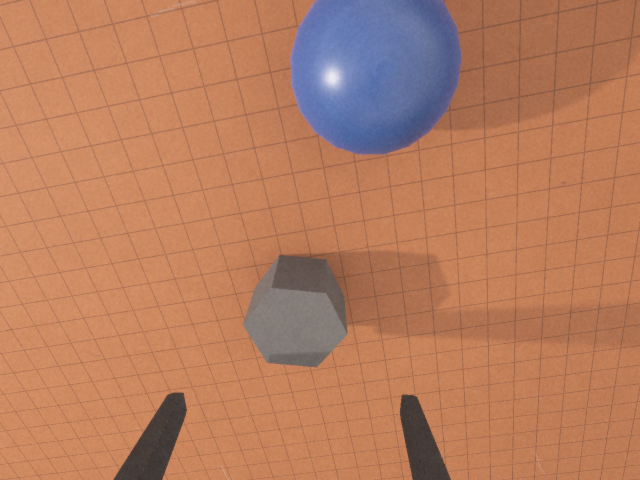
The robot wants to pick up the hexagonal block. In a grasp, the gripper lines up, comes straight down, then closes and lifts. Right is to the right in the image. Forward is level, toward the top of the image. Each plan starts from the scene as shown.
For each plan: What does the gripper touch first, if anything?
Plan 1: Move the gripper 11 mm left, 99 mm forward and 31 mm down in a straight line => The ball
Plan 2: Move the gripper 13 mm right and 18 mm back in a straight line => Nothing
